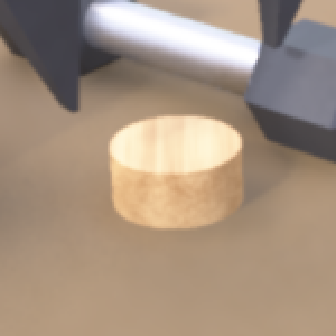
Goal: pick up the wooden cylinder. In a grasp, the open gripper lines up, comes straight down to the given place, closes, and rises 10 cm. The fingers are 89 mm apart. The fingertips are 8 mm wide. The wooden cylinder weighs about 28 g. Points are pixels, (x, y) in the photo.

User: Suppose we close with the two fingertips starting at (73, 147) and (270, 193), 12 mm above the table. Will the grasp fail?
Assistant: No.
